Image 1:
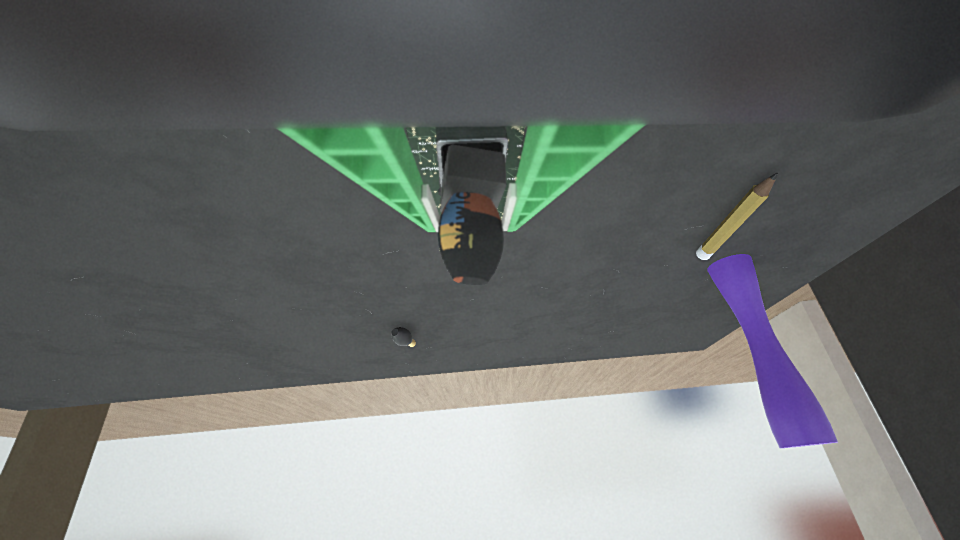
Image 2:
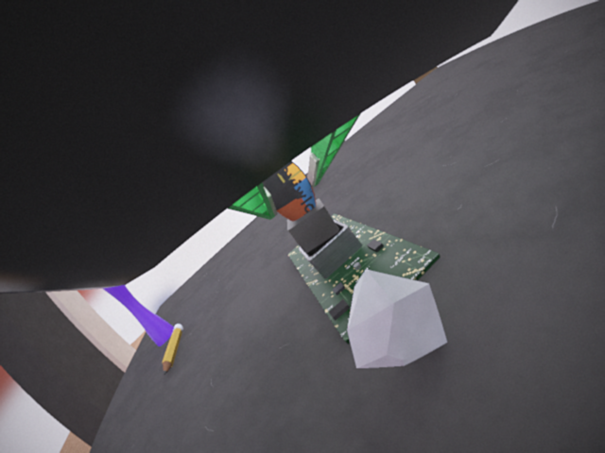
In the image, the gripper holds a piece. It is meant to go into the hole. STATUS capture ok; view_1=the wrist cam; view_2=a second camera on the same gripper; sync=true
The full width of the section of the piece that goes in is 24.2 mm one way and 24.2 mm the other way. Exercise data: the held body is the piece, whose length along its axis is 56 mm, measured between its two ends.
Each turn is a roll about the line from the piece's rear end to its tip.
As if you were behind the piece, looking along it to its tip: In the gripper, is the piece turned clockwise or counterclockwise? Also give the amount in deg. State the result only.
Clockwise, 12 deg
